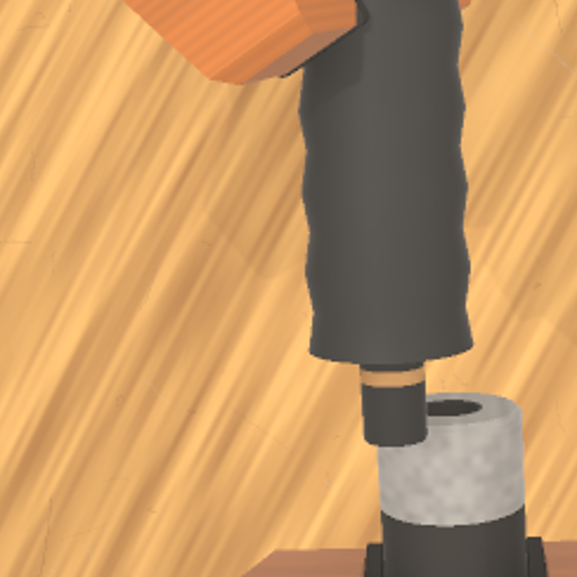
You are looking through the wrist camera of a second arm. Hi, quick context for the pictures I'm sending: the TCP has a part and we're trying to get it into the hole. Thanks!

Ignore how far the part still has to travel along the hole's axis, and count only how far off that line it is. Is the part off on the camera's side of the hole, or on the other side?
the camera's side

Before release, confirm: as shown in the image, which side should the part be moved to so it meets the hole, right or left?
Right
